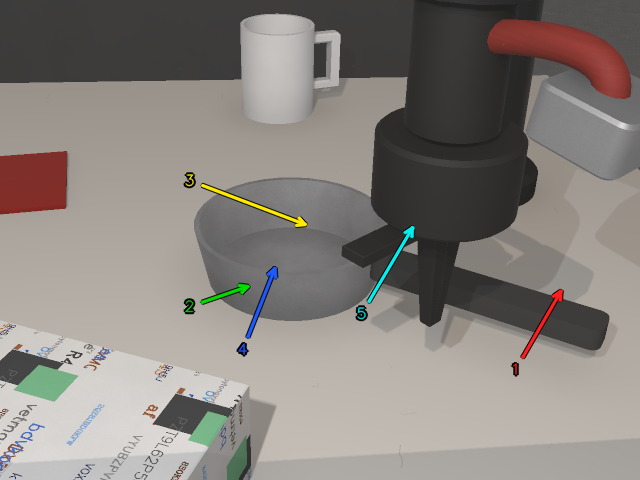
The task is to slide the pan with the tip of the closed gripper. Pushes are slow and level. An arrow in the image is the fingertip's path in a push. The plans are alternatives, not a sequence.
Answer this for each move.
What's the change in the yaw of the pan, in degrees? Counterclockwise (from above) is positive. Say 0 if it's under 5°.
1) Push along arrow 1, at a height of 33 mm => 13
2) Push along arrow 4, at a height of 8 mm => -24
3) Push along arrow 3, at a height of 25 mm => -11
